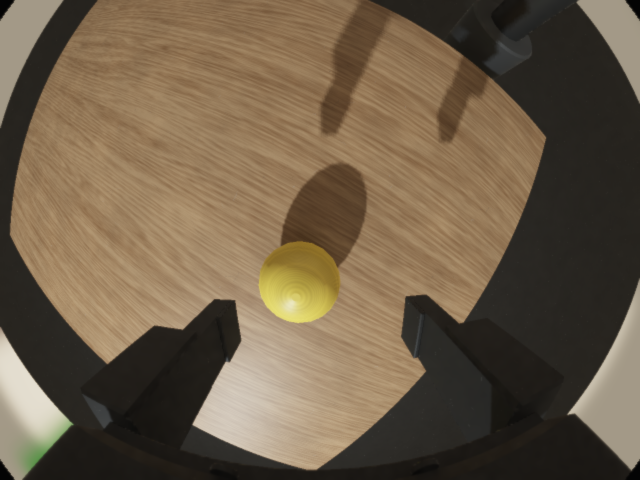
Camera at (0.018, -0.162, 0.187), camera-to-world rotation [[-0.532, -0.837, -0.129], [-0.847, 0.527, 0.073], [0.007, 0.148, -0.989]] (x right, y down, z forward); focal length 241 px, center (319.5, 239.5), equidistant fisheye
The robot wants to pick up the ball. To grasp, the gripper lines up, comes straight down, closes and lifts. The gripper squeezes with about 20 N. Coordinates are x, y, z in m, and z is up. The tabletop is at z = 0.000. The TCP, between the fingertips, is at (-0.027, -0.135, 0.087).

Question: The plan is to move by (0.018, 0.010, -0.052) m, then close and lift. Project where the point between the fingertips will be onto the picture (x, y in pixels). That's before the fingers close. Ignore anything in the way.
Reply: (292, 271)

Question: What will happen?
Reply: It's held firmly, and lifts cleanly.
